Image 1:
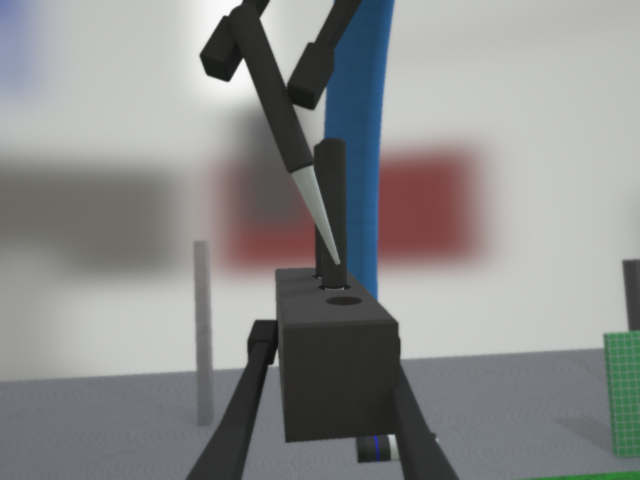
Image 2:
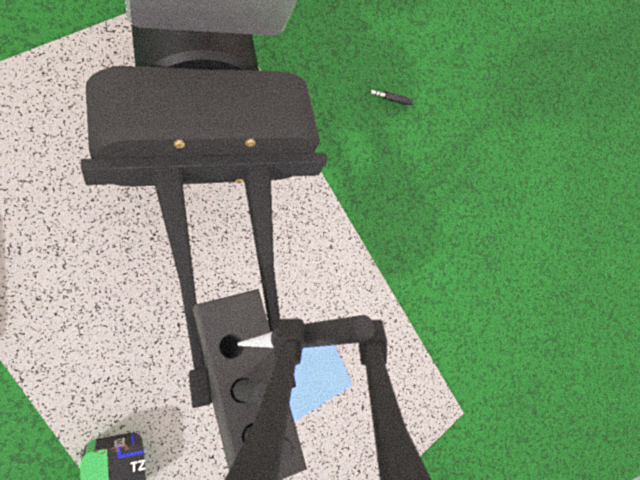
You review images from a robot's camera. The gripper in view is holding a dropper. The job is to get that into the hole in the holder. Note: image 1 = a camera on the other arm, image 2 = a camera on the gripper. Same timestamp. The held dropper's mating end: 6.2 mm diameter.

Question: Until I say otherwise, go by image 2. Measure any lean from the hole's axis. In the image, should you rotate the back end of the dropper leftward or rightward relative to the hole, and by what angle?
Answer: Leftward, 20.4°
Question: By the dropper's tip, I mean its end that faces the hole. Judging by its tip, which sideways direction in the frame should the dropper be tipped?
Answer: Right
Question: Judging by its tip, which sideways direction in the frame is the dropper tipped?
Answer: Left
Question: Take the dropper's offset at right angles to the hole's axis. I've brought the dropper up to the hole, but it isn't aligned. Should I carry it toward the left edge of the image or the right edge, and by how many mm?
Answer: The left edge, 1.5 mm
